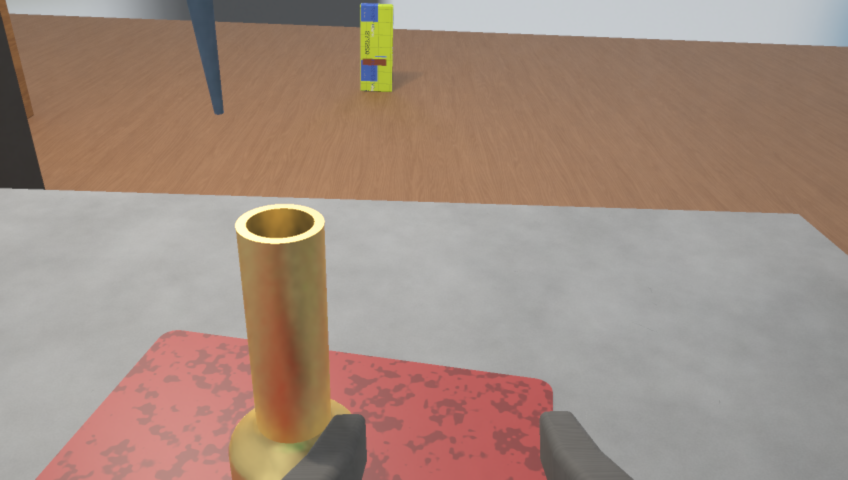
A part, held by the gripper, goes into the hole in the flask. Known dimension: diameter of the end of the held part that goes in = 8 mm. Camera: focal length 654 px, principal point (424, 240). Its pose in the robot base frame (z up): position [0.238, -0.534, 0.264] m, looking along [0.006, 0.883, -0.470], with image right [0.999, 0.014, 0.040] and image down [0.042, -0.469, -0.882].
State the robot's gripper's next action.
Tilt the part's back end 3° right and 6° away from the camera, pivoting on its bottom. Shift the part 9.4 mm right and 8.4 mm away from the camera. Then push it straight in.
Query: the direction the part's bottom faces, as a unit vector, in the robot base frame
[0.02, 0.12, -0.99]
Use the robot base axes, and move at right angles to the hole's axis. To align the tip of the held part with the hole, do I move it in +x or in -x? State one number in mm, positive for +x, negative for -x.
6.8
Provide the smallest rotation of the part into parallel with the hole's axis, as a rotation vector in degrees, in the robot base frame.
[-7, 1, 0]
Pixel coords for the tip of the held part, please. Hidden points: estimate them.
(219, 112)
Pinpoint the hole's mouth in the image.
(280, 222)
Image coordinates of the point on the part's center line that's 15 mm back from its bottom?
(204, 25)
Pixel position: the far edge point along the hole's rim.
(278, 208)
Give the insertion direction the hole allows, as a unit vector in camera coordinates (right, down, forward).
[-0.04, 0.88, 0.47]
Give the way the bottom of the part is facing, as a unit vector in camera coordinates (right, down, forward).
[-0.02, 0.82, 0.57]
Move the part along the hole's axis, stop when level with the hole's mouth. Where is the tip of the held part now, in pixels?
(233, 245)
